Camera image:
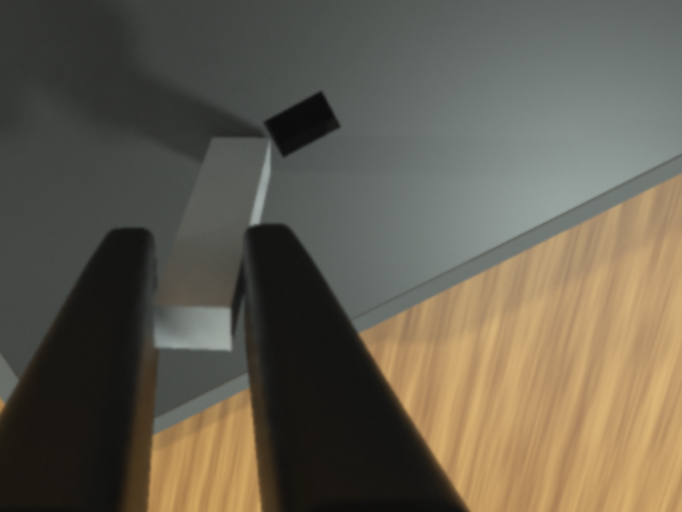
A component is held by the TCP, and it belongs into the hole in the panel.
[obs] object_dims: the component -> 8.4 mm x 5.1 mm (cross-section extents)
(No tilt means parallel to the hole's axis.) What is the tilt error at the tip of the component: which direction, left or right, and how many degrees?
Right, 9°
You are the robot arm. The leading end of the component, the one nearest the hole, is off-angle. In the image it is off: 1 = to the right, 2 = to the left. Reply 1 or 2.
1
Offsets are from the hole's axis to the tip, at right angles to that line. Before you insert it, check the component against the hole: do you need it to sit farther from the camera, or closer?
Closer
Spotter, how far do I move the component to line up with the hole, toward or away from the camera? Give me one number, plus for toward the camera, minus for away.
+1.9 mm
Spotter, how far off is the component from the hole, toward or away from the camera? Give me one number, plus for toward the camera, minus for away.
-1.9 mm
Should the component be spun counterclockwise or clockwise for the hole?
Counterclockwise
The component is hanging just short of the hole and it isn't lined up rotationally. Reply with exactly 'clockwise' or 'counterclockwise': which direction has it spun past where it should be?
clockwise
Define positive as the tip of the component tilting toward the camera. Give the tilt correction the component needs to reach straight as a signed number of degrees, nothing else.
-3
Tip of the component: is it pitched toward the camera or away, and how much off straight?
Toward, 3°
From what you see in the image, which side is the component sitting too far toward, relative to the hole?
The left
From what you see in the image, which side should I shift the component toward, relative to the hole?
The right
